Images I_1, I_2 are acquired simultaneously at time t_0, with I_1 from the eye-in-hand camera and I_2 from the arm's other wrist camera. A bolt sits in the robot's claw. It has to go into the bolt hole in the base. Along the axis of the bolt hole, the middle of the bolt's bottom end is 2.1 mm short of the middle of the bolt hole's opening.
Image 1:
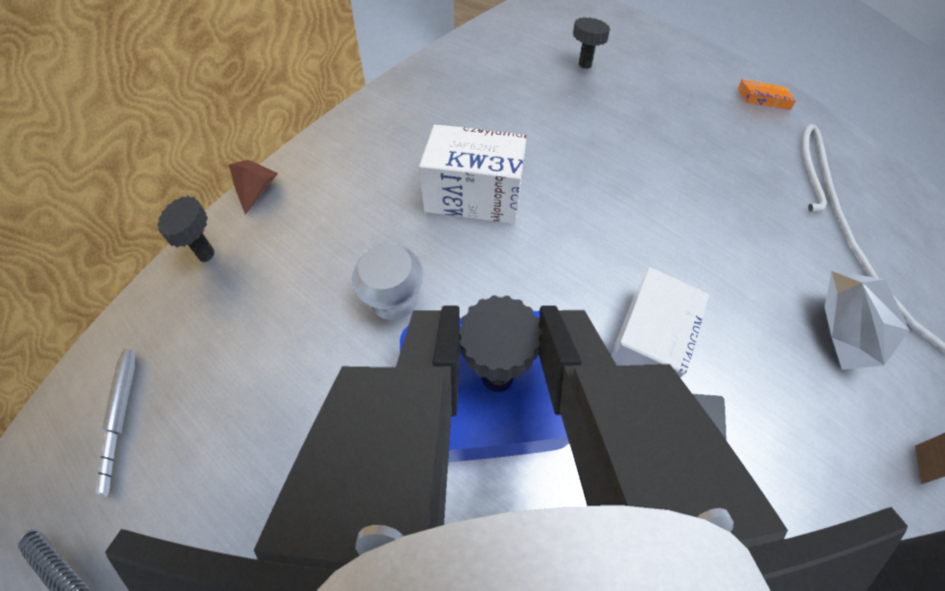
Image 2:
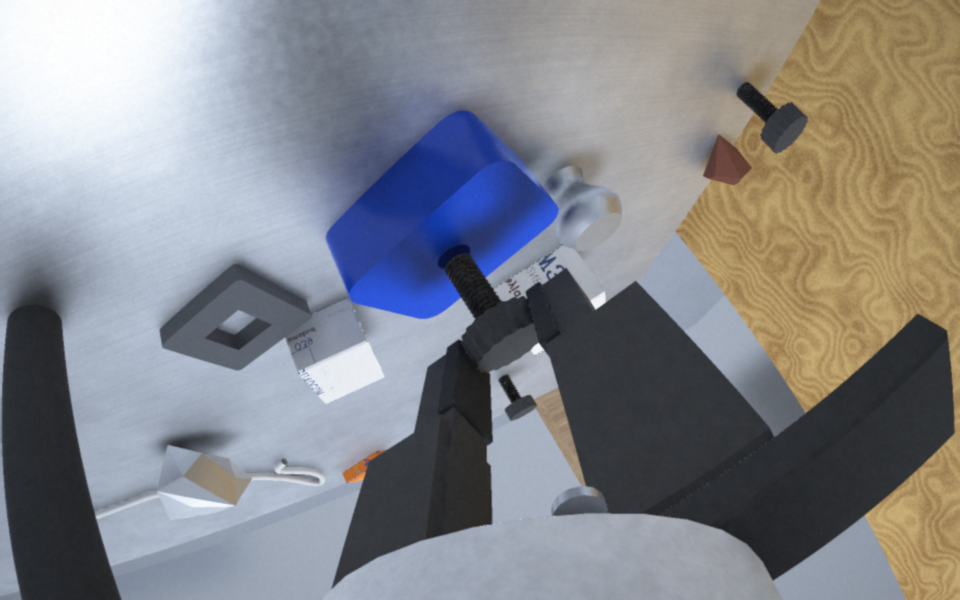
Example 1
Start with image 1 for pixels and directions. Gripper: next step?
Tilt the bolt's rear end 2.2 deg right, pivoting on its tip. Move the bolt 1.0 mm to the near side. Then push it straight in.
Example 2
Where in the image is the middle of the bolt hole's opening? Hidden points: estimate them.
(497, 376)
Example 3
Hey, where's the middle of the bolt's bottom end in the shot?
(498, 372)
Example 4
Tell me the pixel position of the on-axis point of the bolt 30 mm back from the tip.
(500, 335)
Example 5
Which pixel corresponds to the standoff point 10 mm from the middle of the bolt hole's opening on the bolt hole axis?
(499, 366)
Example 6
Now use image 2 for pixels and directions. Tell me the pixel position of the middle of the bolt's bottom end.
(457, 263)
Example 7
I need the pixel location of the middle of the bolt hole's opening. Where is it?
(454, 256)
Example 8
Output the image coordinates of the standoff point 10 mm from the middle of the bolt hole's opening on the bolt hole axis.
(468, 281)
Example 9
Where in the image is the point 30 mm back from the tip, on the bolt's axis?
(507, 339)
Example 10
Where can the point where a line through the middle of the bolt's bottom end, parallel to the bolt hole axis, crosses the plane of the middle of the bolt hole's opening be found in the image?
(454, 258)
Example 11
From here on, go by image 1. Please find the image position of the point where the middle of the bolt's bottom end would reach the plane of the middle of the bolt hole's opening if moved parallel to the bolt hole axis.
(498, 374)
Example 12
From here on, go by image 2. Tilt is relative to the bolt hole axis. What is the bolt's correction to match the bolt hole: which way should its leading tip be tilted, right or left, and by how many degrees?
Right, 2.2 degrees
